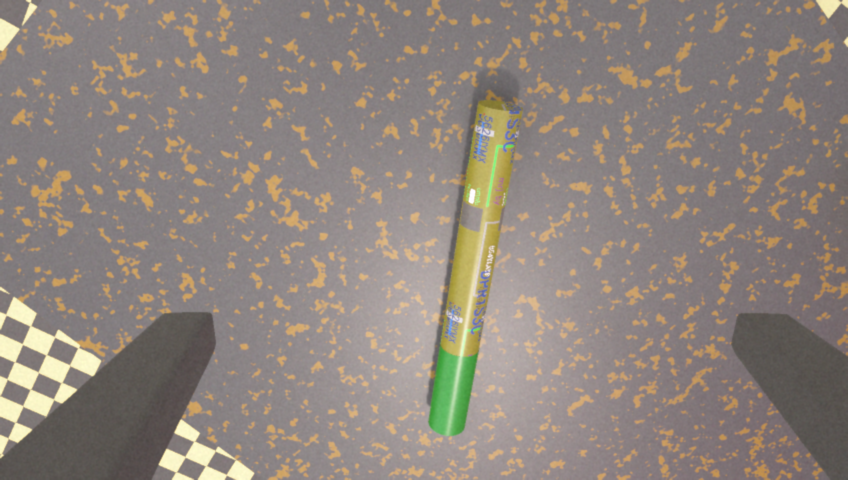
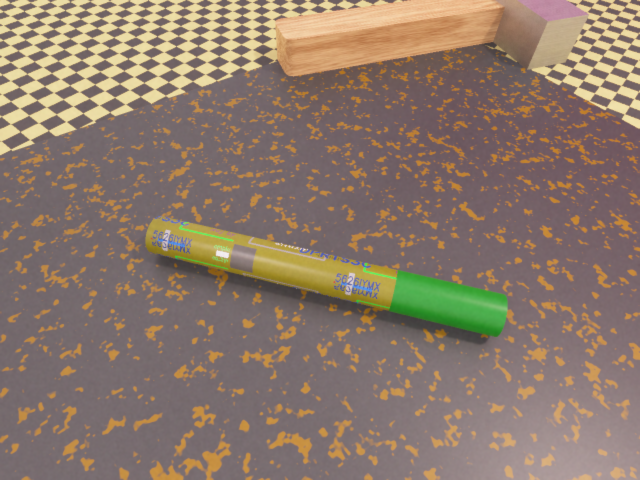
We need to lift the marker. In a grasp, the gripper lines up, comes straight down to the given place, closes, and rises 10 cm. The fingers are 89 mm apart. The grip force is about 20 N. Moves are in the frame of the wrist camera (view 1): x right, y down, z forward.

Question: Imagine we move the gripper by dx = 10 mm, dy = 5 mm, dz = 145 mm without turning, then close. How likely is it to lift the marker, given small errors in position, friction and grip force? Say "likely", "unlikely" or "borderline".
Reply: unlikely

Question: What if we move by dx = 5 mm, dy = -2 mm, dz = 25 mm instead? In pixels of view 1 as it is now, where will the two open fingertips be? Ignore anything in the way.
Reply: (277, 305) and (702, 306)

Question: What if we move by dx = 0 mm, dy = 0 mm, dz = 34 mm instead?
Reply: (262, 309) and (663, 309)
